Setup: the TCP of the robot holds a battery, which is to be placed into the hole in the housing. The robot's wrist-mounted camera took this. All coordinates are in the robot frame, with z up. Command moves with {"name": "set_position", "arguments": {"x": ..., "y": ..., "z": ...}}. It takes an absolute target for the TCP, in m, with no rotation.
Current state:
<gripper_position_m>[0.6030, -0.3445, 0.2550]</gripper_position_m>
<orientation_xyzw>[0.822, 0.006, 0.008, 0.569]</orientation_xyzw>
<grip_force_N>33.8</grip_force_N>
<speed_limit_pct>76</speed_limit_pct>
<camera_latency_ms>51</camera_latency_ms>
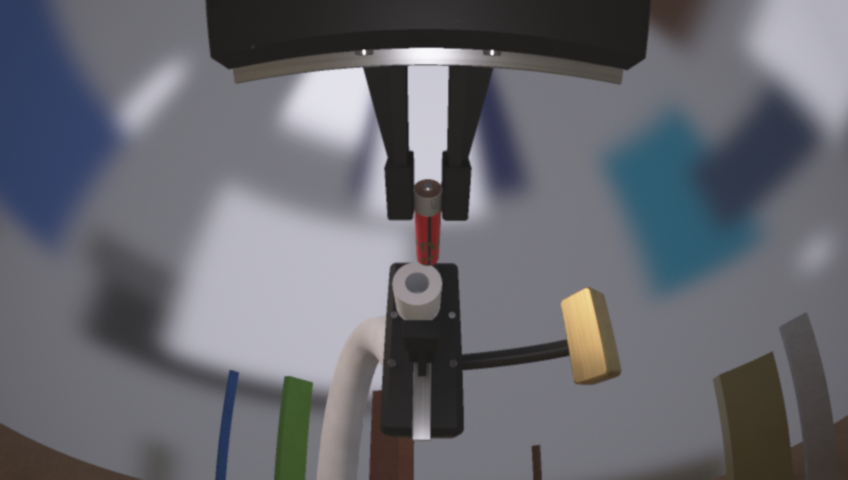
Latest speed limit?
76%

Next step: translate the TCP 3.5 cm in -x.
{"name": "set_position", "arguments": {"x": 0.5680, "y": -0.3445, "z": 0.2550}}
